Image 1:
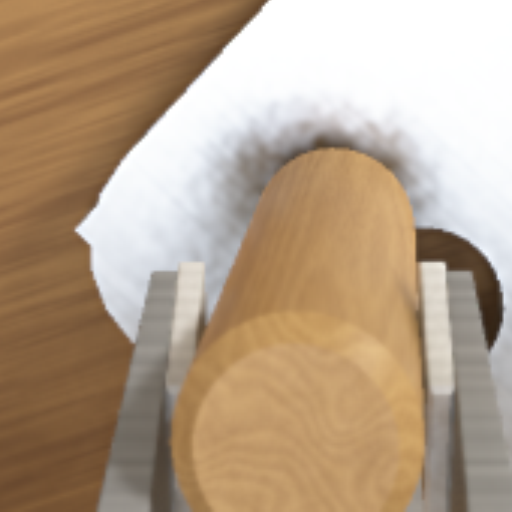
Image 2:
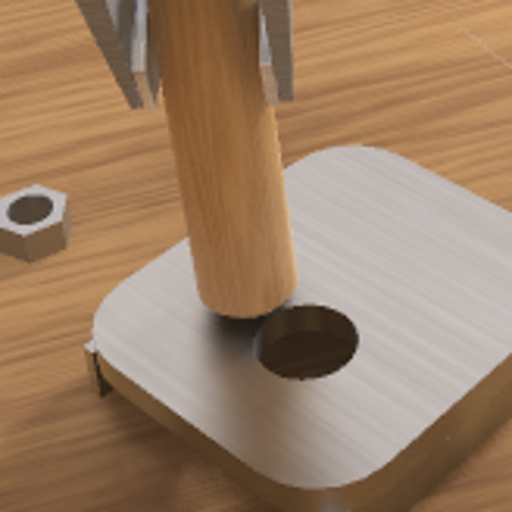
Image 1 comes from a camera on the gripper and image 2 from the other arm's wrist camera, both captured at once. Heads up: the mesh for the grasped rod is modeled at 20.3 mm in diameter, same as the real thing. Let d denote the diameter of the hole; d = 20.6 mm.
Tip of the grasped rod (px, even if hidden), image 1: x=334, y=225
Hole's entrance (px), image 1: x=424, y=306
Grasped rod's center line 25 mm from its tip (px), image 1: x=326, y=272
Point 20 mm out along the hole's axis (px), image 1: x=432, y=358
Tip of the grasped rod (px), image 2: x=248, y=290
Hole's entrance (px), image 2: x=306, y=341
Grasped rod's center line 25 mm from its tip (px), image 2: x=232, y=189
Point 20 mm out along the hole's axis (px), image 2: x=297, y=262
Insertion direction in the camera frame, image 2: [0.09, 0.87, 0.48]
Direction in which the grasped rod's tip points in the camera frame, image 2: [0.12, 0.89, 0.44]
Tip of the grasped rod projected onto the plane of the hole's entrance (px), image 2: x=250, y=303
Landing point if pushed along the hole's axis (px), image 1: x=335, y=219
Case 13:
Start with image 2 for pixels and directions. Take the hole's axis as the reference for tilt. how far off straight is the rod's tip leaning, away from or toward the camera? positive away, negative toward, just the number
-3°
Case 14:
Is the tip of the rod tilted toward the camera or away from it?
toward
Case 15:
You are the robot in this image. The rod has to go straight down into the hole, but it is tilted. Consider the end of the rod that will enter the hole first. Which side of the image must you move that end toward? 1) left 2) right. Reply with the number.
1
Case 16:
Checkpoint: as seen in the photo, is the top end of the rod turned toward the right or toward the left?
left
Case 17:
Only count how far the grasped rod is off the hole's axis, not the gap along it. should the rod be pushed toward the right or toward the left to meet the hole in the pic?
toward the right
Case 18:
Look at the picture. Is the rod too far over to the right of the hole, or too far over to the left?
left
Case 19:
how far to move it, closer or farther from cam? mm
closer, 12.6 mm
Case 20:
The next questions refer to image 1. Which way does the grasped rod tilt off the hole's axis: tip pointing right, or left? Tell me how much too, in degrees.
2 degrees right
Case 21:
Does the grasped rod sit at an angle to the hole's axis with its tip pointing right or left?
Right
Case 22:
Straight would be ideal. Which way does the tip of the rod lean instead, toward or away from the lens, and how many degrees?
Away from the lens, 3°
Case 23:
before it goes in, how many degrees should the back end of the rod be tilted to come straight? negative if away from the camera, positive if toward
-3°
